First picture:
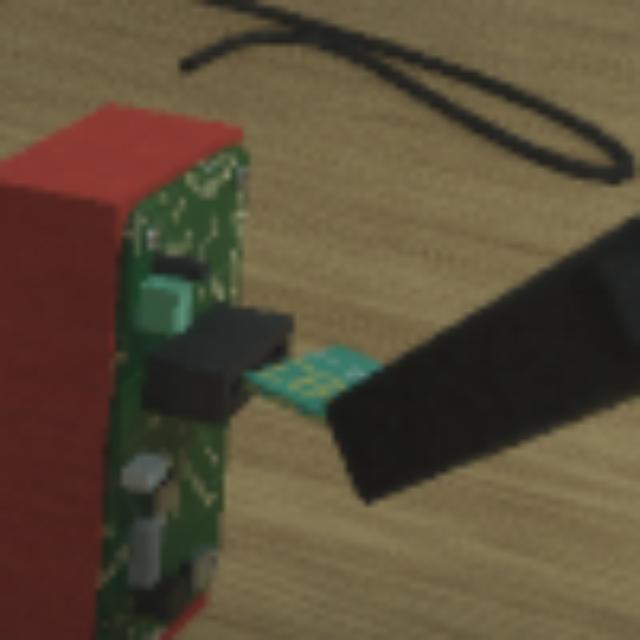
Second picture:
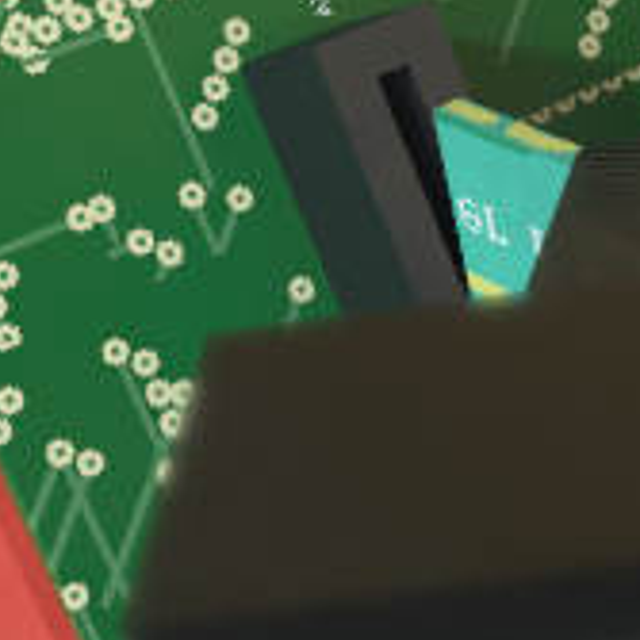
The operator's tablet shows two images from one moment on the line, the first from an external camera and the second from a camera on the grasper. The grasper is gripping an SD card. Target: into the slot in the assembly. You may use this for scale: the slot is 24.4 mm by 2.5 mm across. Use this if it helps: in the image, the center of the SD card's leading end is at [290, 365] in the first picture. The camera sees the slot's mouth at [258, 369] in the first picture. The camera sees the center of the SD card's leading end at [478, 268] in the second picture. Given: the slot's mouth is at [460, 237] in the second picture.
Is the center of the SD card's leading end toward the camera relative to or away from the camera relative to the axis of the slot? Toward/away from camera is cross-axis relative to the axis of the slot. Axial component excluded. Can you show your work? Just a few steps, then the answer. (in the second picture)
The second picture: leading end at [478, 268], slot at [460, 237]
The first picture: leading end at [290, 365], slot at [258, 369]
Let g be the gap along the axis, d the offset away from the second picture's camera, and s the offset downward in the second picture
s ≈ 2.1 mm
In the second picture it looks 1.1 mm out along the axis: 0.44 g + 0.9 d - 0.01 s = 1.1
In the first picture it looks 5.0 mm out along the axis: 0.95 g - 0.32 s = 5.0
Solving: g = 6.0 mm, d = -1.7 mm
Answer: Toward
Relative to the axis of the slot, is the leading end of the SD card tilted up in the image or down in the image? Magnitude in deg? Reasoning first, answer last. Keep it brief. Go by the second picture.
Leading end at [478, 268]
10 mm back along its center line: [574, 315]
If it were straight, that would be at [551, 266]
The difference has a component of 50.0 px down in the image
At about 16.11 px/mm, that's 50.0 / 16.11 = 3.1 mm
Its tail end leans asin(3.1 / 10) = 18° that way, so its leading end points up in the image
Answer: 18 degrees up
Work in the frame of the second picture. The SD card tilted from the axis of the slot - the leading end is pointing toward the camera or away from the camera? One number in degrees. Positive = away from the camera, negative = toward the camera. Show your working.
Leading end at [478, 268]
10 mm back along its center line: [574, 315]
If it were straight, that would be at [551, 266]
The difference has a component of 26.1 px away from the camera
At about 14.23 px/mm, that's 26.1 / 14.23 = 1.8 mm
Its tail end leans asin(1.8 / 10) = 10° that way, so its leading end points toward the camera
Answer: -10
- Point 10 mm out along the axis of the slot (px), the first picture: [315, 381]
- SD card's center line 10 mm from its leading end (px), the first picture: [336, 386]
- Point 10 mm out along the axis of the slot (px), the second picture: [528, 233]
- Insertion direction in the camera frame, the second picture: [-0.56, 0.00, 0.83]
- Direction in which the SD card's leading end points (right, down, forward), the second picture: [-0.69, -0.30, 0.66]
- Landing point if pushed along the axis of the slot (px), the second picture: [438, 270]
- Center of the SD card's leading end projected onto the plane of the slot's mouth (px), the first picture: [256, 358]
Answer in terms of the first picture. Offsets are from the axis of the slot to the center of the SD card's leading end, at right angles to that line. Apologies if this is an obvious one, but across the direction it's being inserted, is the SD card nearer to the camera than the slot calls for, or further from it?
nearer
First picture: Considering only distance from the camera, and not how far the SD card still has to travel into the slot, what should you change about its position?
Move it farther from the camera
